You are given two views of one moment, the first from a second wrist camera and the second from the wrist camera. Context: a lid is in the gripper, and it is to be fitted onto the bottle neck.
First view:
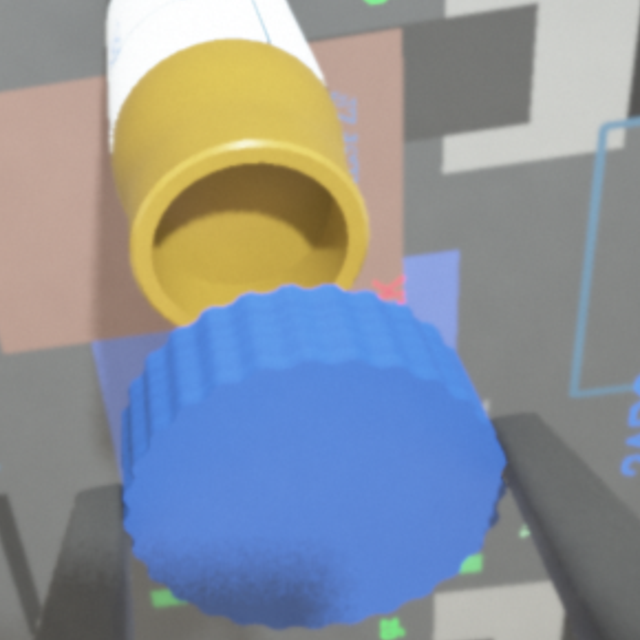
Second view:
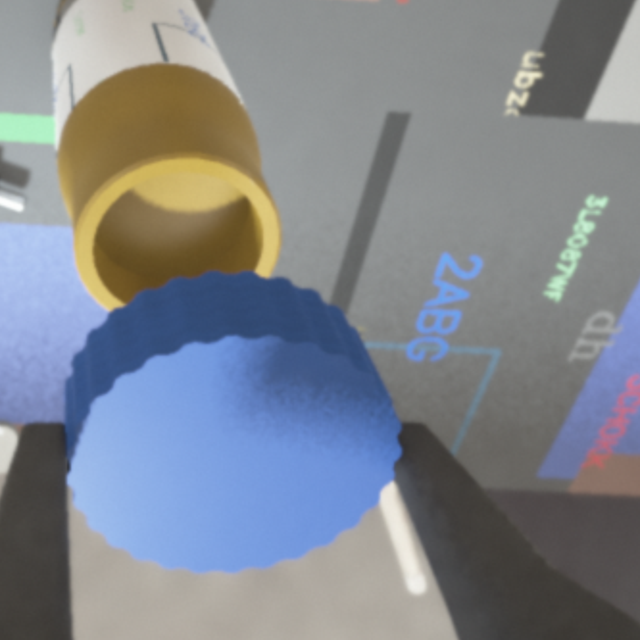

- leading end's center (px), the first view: [292, 426]
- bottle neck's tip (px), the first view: [249, 250]
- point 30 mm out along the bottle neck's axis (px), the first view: [278, 370]
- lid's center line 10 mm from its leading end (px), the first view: [307, 485]
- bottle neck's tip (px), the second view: [177, 248]
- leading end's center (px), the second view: [214, 395]
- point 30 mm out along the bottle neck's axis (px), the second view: [203, 353]
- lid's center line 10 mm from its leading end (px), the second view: [227, 446]
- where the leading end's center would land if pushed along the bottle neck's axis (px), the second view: [177, 245]
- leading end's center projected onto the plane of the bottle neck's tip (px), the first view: [250, 253]
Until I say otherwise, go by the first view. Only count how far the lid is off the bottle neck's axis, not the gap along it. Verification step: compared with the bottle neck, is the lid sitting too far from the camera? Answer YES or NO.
YES
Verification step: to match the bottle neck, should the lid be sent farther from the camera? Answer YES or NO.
NO
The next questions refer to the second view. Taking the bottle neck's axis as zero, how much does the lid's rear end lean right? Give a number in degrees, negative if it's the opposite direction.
0
